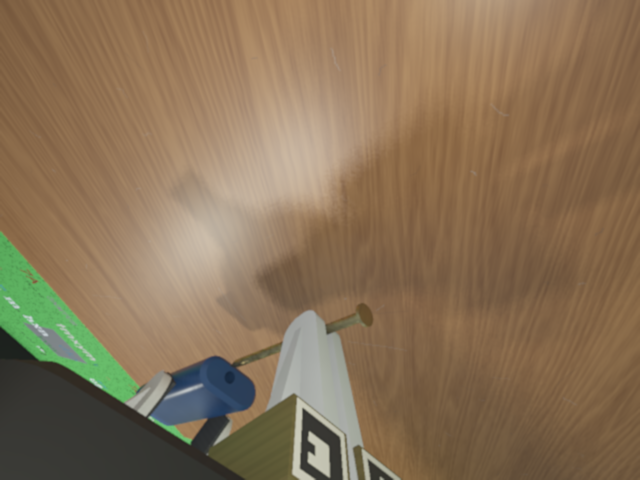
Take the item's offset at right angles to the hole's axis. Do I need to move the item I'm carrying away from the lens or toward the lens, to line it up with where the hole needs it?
I need to move it away from the lens.

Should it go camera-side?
No.

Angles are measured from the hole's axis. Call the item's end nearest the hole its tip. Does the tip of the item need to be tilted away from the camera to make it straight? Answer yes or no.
yes

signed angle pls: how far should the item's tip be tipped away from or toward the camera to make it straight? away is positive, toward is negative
+1.5°

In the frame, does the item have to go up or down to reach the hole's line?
It has to go down in the frame.

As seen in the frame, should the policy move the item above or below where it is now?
Below
